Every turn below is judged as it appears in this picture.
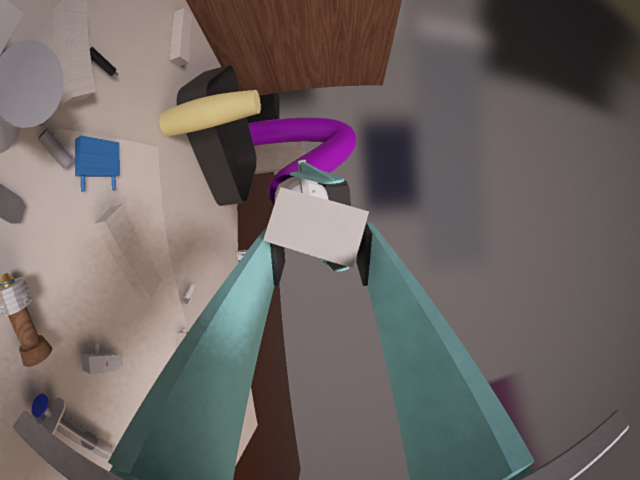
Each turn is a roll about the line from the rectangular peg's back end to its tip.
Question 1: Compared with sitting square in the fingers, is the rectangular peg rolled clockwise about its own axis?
Yes
